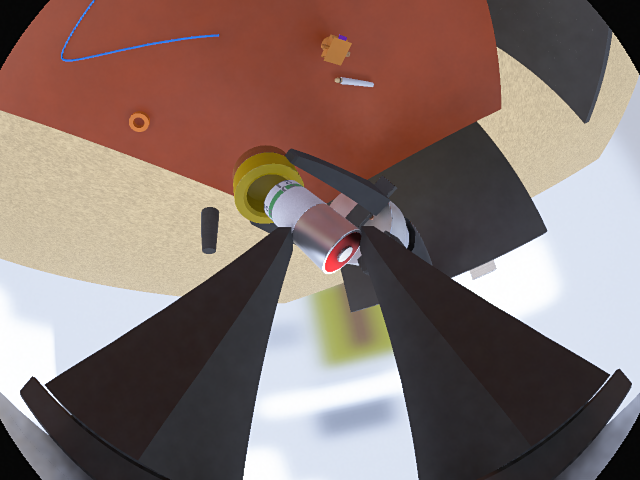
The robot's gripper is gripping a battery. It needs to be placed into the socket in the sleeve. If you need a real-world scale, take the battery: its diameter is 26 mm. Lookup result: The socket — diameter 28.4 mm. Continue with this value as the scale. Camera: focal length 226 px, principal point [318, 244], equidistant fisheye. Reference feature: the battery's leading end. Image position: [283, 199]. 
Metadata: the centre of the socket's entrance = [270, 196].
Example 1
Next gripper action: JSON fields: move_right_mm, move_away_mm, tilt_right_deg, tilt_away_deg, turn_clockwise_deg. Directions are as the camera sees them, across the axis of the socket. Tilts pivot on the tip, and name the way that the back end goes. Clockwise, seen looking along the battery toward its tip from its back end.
{"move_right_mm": -6.6, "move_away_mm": 0.0, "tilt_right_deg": -20, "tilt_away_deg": -5, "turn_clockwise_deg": 0}

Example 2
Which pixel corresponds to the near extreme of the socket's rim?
[263, 177]

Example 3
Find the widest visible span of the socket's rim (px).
47 px

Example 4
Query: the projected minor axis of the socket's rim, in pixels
38 px

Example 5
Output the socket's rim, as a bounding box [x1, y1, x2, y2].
[247, 175, 292, 214]

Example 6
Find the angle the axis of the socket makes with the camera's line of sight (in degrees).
35 degrees

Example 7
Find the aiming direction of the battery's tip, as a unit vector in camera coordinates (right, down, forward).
[-0.64, -0.60, 0.48]

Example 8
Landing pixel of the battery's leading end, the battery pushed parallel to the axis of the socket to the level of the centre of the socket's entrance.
[280, 192]

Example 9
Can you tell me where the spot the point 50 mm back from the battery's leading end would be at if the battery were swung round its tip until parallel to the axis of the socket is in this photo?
[309, 266]

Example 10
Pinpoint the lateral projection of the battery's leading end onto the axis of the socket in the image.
[272, 203]
